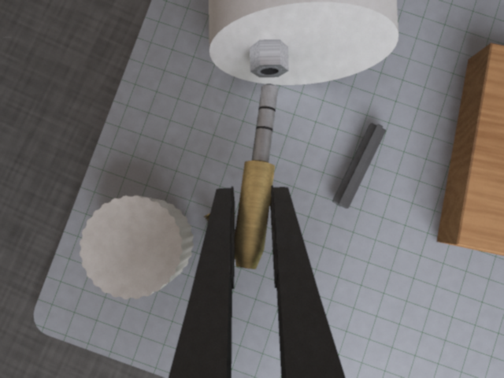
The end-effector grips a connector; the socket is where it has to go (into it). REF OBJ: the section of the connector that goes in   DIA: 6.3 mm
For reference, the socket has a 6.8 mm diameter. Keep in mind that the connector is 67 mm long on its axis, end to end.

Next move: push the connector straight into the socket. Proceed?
No. Swing the connector's tail end 9° to the right and 3° away from the viewer, pivoting on its tip. Move the connector 3.2 mm toward the viewer. Then push it straight in.

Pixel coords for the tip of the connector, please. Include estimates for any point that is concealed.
(270, 85)

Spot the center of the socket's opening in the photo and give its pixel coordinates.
(269, 71)

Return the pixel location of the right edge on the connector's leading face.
(276, 86)

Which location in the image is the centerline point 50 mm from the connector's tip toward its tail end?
(252, 218)

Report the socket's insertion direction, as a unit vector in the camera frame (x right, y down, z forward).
[-0.02, -1.00, 0.07]

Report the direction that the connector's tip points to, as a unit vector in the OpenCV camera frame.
[0.13, -0.98, 0.12]

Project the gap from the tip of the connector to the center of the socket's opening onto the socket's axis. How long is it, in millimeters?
4.3 mm

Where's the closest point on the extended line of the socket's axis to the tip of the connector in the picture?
(269, 82)

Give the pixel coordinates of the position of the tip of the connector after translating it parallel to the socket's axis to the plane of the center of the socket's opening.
(269, 74)

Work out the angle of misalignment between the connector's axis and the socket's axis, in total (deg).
9°
